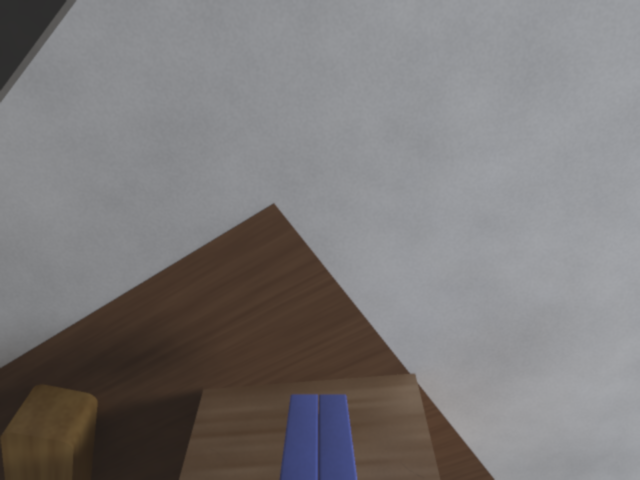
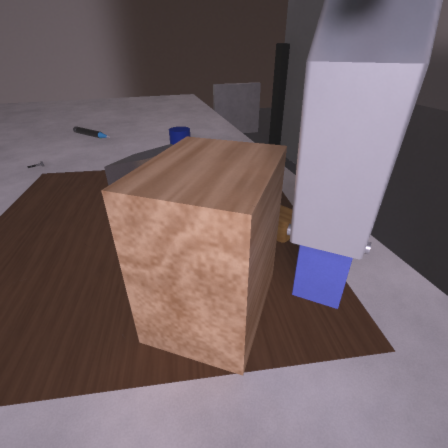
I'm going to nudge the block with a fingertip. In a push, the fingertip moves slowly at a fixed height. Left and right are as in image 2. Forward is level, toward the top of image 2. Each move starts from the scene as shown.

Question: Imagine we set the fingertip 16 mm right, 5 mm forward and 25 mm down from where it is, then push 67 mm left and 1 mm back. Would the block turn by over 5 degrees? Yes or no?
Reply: Yes

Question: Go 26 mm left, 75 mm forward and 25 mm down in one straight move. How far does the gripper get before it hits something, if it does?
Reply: About 21 mm

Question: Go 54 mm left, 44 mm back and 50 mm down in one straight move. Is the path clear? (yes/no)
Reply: no

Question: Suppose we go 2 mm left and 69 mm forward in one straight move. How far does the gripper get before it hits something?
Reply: About 34 mm
